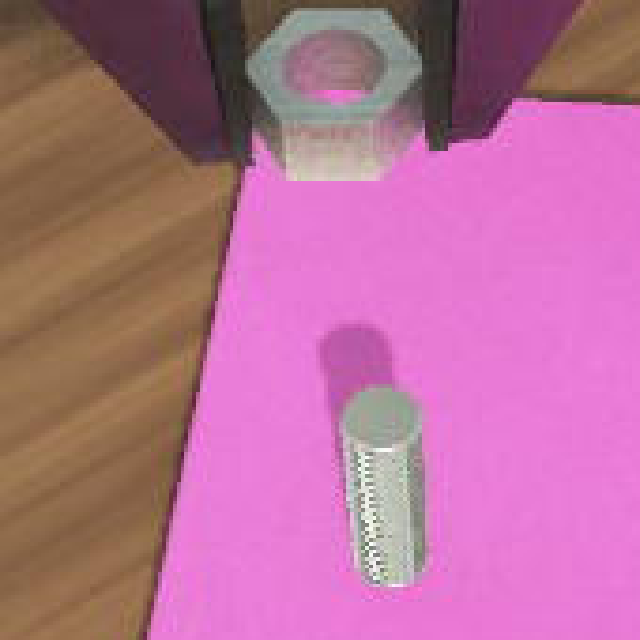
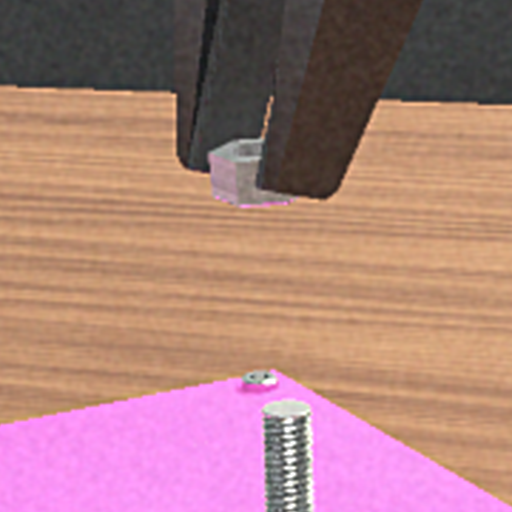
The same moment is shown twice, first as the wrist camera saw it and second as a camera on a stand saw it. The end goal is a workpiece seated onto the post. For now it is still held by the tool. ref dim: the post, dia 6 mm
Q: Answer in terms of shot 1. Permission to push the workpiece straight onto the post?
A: Not yet. Shift the workpiece 1 mm to the right and 4 mm toward the viewer. Then slide it straight on.
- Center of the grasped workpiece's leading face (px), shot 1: x=338, y=126
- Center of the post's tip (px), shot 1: x=381, y=416
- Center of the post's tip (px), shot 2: x=286, y=407
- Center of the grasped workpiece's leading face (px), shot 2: x=262, y=194
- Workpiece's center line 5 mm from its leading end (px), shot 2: x=259, y=150
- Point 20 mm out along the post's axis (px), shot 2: x=281, y=239
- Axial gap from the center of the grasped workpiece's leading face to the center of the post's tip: 26 mm
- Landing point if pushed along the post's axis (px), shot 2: x=269, y=418
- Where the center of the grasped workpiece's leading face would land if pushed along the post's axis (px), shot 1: x=358, y=377
